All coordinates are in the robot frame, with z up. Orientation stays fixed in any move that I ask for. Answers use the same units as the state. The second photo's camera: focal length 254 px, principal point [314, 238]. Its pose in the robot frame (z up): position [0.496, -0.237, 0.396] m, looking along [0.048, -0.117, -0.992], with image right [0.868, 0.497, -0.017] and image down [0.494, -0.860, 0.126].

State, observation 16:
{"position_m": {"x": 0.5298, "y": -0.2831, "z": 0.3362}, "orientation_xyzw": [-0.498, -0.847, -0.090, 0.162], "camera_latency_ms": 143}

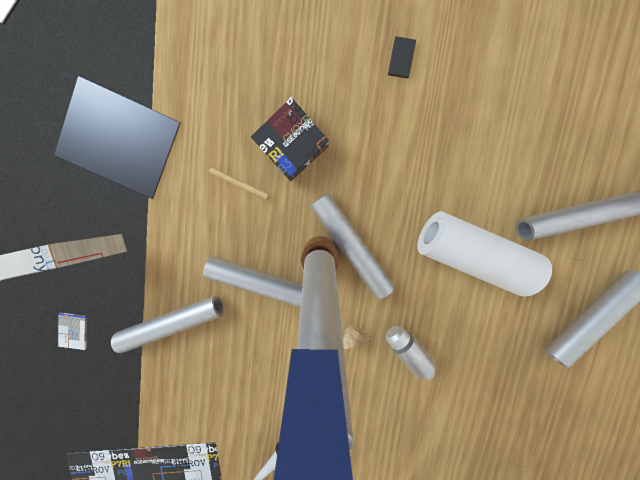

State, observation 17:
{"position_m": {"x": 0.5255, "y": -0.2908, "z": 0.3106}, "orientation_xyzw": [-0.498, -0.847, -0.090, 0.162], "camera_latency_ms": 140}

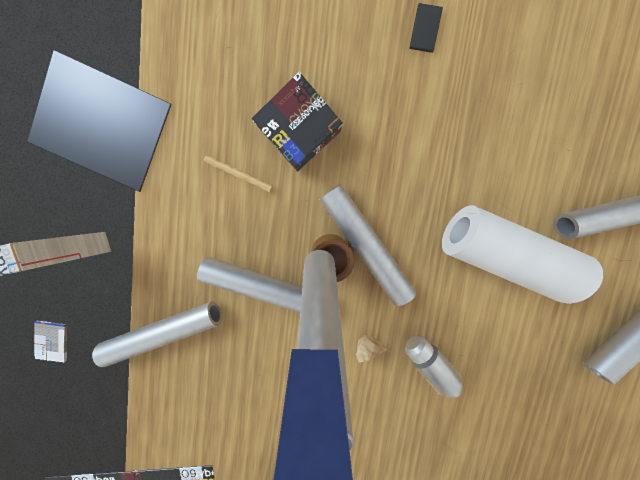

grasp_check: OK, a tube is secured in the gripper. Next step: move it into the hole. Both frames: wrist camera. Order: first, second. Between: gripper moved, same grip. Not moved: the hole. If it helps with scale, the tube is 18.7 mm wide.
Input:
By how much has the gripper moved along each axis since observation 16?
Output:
{"x": -0.0043, "y": -0.0077, "z": -0.0256}
